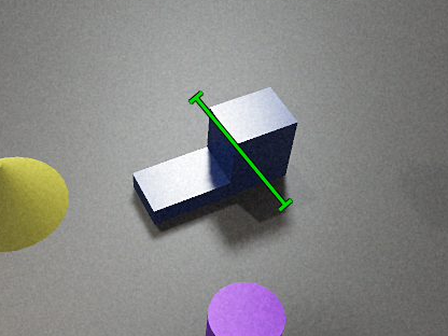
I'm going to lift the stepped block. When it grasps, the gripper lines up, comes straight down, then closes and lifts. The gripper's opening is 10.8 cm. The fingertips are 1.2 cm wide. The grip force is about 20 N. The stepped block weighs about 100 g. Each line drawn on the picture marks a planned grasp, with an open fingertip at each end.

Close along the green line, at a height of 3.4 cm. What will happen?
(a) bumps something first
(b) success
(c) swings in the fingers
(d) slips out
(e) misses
b
